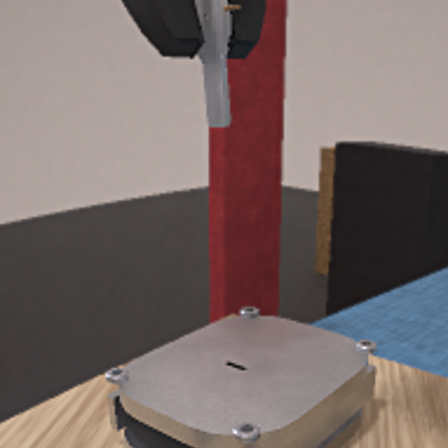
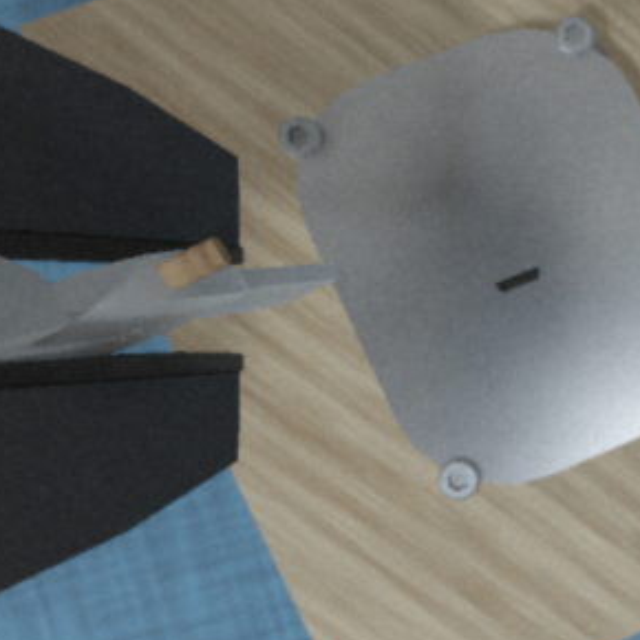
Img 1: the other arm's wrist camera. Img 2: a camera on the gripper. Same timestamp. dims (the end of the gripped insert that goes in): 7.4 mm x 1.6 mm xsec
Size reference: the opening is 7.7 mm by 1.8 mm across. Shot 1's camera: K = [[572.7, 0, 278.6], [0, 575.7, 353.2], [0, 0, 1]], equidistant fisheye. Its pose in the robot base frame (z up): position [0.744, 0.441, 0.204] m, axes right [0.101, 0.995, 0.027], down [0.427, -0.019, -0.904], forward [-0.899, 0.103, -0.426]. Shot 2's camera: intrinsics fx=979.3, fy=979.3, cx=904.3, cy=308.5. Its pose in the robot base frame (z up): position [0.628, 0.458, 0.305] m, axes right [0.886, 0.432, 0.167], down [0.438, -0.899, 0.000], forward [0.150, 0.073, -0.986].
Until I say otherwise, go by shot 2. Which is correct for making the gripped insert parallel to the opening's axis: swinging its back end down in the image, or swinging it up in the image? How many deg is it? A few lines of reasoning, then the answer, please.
Leading end at (312, 285)
30 mm back along its center line: (113, 308)
If it were straight, that would be at (131, 275)
The difference has a component of 33.4 px down in the image
At about 14.03 px/mm, that's 33.4 / 14.03 = 2.4 mm
Its back end leans asin(2.4 / 30) = 5° that way, so its leading end points up in the image
=> up, 5°
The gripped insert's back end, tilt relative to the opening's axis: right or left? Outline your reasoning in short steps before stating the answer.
Leading end at (312, 285)
30 mm back along its center line: (113, 308)
If it were straight, that would be at (131, 275)
The difference has a component of 19.4 px left
At about 15.7 px/mm, that's 19.4 / 15.7 = 1.2 mm
Its back end leans asin(1.2 / 30) = 2° that way, so its leading end points right
=> left
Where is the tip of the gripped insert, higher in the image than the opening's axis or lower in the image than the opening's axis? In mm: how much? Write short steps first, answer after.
Leading end at (312, 285), opening at (518, 280)
Gap along the axis ≈ 68.1 mm
Pushed straight in, it lands at (484, 294)
Its miss has a component of 14.5 px down in the image
Scale that way ≈ 5.86 px/mm
Offset = 14.5 / 5.86 = 2.5 mm
=> lower, 2.5 mm
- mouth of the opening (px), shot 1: (235, 366)
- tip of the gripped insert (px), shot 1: (218, 127)
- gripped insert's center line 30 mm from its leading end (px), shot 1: (209, 16)
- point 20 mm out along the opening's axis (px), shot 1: (235, 301)
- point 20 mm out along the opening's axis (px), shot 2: (489, 276)
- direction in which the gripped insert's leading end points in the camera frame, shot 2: [-0.13, -0.08, 0.99]
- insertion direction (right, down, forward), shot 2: [-0.17, 0.00, 0.99]
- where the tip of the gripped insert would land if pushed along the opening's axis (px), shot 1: (219, 360)
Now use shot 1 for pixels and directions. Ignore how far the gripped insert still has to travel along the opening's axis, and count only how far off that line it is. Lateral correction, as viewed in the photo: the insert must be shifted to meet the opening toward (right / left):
Right
